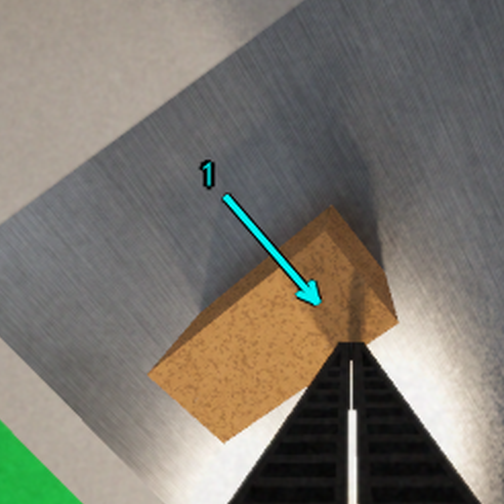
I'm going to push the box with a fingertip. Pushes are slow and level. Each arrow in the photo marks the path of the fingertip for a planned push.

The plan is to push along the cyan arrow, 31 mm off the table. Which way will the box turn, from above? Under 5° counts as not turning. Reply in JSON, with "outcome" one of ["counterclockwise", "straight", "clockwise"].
{"outcome": "clockwise"}
